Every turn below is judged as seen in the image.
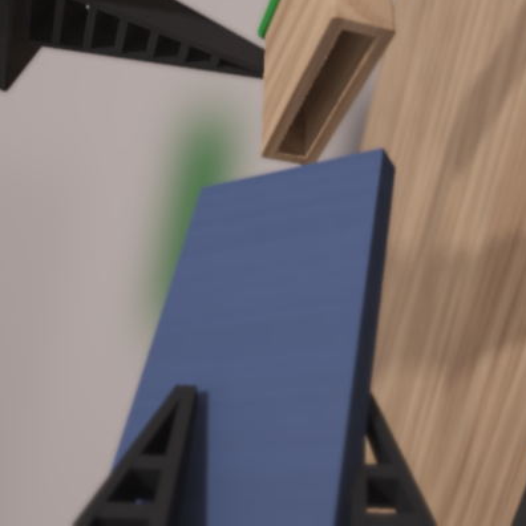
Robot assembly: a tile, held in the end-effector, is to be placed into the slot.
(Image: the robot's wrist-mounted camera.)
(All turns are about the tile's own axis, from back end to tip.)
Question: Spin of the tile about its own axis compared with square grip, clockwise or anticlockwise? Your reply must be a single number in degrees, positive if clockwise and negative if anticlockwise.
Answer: -28
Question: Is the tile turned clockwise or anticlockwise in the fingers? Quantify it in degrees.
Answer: anticlockwise, 28°
